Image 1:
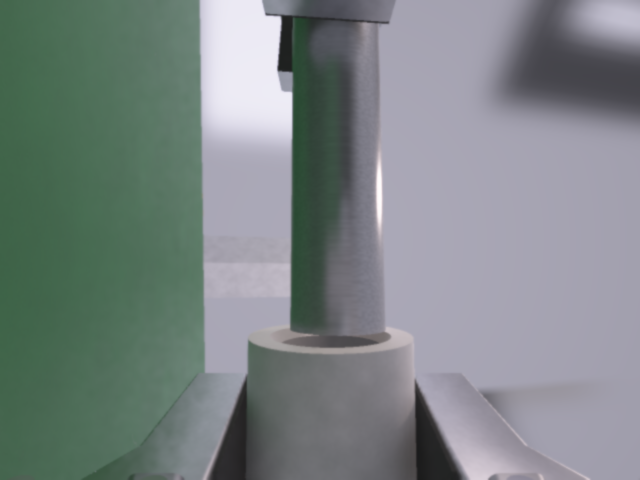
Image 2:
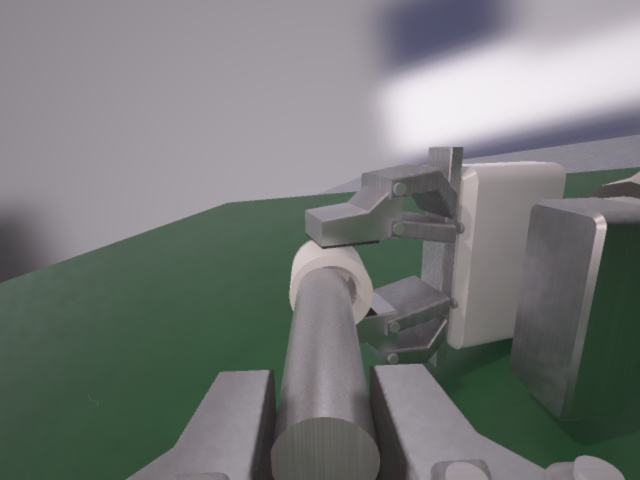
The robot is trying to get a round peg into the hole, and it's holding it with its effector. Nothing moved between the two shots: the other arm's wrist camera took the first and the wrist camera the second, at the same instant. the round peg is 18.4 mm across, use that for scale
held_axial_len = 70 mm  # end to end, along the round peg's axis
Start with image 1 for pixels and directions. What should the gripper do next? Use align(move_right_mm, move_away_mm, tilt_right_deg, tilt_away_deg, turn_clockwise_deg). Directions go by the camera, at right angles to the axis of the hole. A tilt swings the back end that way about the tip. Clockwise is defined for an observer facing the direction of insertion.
align(-1.4, -3.1, 0, -2, 0)

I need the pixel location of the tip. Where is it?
[337, 328]

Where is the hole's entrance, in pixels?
[330, 334]

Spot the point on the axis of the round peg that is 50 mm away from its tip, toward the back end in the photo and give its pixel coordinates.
[335, 86]

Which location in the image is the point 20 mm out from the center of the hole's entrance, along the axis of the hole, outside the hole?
[330, 227]

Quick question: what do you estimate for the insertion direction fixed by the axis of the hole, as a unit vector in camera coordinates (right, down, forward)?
[0.00, 1.00, -0.08]

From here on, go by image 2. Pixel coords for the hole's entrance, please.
[331, 295]

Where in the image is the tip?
[323, 292]

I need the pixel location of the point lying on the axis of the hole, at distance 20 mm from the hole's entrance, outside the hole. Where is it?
[336, 322]

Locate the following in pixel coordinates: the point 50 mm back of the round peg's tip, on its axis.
[323, 385]

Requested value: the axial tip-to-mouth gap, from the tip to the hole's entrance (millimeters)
1 mm

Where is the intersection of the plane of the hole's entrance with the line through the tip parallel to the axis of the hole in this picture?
[322, 291]

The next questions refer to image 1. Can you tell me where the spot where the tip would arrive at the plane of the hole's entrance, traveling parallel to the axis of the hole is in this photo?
[337, 331]
